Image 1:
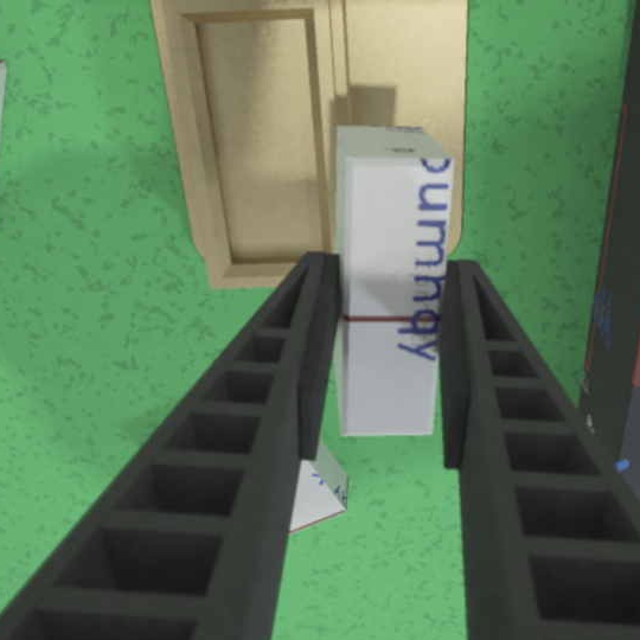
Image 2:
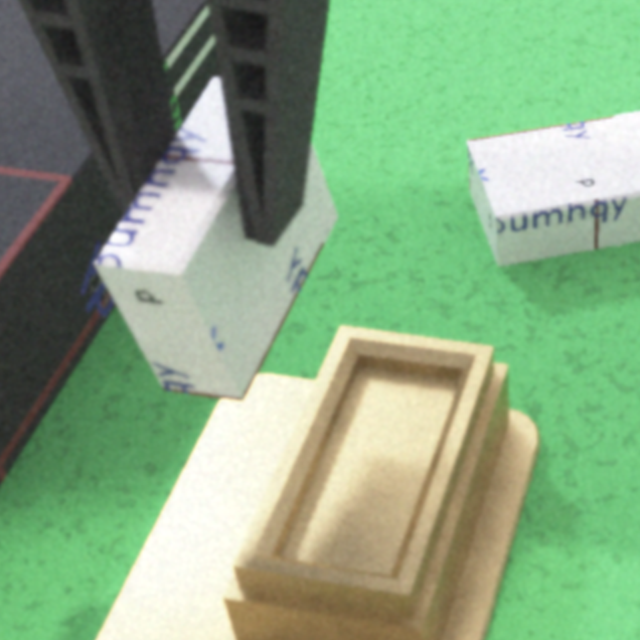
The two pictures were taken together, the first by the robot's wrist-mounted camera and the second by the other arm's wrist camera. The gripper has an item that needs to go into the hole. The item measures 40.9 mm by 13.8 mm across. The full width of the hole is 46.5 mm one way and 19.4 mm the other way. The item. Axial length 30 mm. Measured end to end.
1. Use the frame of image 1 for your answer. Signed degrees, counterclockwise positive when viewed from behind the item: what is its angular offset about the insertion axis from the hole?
-4
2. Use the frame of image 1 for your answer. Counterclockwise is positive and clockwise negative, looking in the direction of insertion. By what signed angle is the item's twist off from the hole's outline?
-4°
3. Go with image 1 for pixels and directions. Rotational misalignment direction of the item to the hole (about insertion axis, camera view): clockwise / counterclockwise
clockwise
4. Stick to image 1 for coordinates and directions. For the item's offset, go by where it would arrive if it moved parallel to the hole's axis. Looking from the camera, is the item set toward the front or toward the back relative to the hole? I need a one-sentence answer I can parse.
It is set toward the back.
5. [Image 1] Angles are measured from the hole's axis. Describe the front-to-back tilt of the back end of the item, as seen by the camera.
Leaning toward the camera
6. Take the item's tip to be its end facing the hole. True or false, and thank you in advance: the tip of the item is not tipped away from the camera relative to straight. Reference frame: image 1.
False
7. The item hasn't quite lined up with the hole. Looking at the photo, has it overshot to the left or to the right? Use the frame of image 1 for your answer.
It has overshot to the right.
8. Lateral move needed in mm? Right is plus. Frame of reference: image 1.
-23.2 mm
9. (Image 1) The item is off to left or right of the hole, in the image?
Right
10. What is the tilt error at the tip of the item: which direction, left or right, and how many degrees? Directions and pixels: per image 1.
Left, 4°
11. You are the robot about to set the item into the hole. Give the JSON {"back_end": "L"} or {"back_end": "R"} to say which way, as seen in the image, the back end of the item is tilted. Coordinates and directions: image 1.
{"back_end": "R"}
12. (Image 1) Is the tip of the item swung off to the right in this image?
No.
